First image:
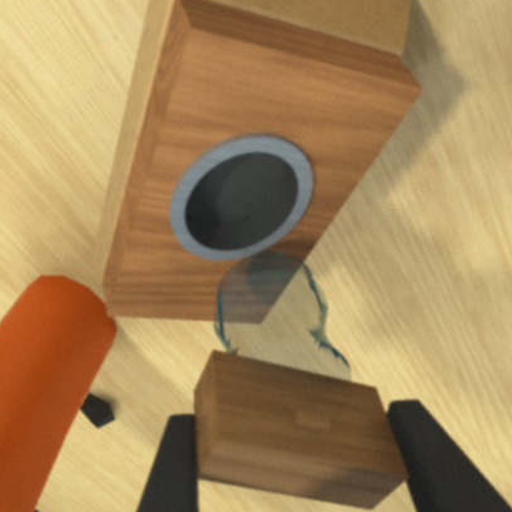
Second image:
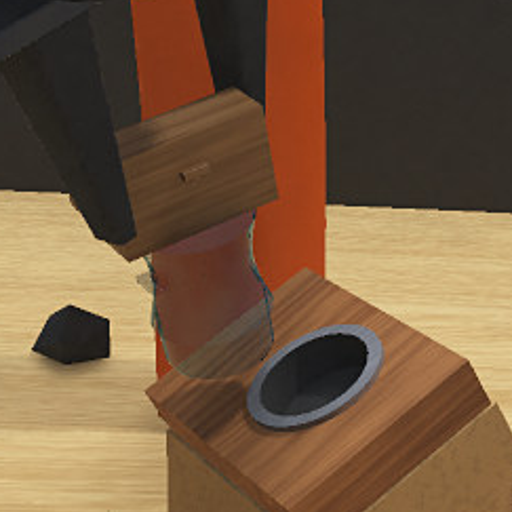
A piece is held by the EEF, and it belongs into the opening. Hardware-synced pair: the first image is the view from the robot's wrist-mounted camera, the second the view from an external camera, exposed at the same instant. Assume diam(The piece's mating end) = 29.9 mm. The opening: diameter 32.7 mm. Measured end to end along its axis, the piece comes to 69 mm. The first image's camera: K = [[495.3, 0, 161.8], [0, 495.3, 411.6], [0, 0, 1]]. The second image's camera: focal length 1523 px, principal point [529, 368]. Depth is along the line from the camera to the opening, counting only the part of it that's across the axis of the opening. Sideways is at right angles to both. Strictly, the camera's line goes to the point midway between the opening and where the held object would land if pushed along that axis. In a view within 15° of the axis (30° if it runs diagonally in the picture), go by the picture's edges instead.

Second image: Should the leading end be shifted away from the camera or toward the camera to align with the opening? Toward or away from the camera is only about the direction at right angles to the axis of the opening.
toward
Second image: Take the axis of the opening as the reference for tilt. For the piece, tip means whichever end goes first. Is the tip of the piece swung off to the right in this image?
No.
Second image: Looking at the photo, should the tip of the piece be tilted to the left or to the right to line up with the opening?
To the right.
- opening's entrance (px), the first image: [241, 206]
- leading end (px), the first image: [264, 292]
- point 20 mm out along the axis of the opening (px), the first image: [260, 257]
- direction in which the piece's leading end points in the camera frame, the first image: [0.02, -0.74, 0.67]
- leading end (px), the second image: [220, 347]
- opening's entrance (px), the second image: [313, 373]
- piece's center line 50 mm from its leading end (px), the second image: [186, 192]
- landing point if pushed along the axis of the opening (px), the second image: [242, 380]
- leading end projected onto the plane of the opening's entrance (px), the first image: [253, 262]
